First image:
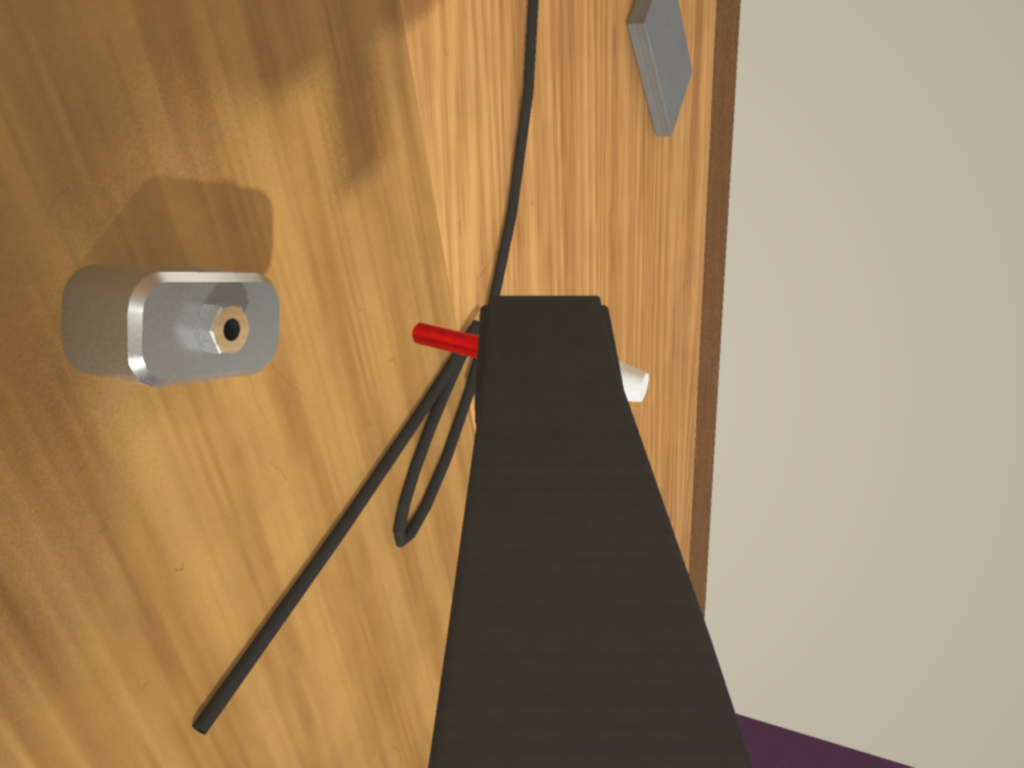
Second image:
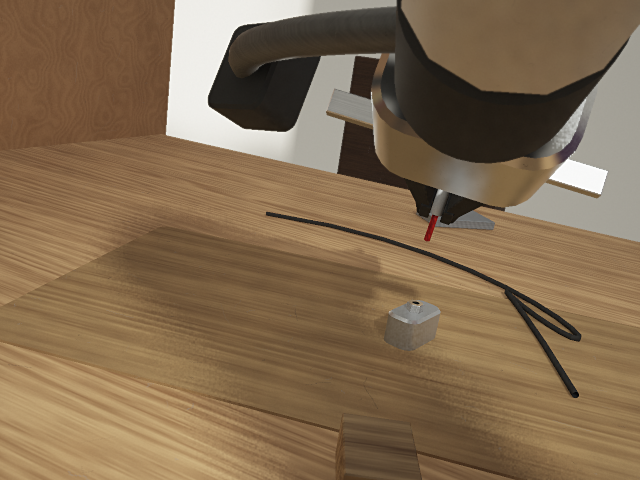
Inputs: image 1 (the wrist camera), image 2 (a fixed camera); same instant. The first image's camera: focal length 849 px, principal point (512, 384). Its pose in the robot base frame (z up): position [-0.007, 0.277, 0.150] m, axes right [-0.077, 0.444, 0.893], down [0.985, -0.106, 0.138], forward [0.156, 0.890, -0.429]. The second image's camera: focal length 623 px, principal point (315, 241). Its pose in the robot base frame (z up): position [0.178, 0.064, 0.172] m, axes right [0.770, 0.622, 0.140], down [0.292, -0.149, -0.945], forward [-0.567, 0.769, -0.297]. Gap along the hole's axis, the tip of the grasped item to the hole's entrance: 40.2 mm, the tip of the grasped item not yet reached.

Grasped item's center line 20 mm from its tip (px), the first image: (514, 356)
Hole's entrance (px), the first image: (231, 329)
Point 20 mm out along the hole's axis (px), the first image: (310, 341)
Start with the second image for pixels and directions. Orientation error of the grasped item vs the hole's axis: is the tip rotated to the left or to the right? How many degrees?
Left, 7°
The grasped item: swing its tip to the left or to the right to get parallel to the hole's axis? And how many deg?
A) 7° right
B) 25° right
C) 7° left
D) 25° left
A
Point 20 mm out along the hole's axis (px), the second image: (421, 273)
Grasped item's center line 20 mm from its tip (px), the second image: (436, 211)
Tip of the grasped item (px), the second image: (426, 240)
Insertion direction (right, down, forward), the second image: [-0.14, 0.94, 0.30]
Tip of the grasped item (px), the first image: (415, 332)
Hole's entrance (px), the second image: (415, 302)
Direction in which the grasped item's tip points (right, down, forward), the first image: [-0.91, -0.23, 0.35]
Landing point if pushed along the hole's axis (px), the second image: (414, 299)
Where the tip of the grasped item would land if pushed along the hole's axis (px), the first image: (249, 310)
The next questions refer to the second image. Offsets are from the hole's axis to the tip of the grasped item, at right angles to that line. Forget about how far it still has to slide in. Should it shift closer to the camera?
Yes
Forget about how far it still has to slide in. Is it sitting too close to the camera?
No
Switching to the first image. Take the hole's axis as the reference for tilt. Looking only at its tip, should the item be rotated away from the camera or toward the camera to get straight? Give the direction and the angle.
Away from the camera, 5°
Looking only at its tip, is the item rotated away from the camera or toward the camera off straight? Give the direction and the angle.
Toward the camera, 5°
